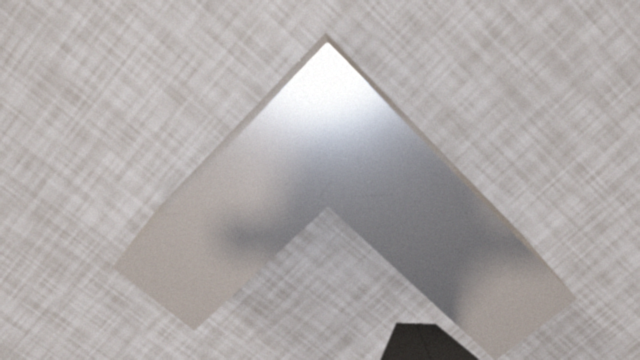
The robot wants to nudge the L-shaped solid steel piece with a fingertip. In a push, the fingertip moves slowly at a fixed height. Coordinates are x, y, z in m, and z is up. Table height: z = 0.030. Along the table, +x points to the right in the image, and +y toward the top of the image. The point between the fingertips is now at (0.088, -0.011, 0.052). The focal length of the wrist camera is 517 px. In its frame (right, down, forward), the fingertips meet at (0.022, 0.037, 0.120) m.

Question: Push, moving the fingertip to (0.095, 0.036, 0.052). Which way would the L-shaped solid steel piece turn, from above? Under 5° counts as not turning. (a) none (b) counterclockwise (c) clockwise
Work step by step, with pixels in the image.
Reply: The push goes from (412, 340) to (462, 148).
In the image, it goes mostly up.
The center of mass is at (344, 197). Projected to the push's height, it's at (346, 209).
The push's line passes right of the center of mass.
Pushing up, right of the center of mass, turns it counterclockwise.
Answer: b
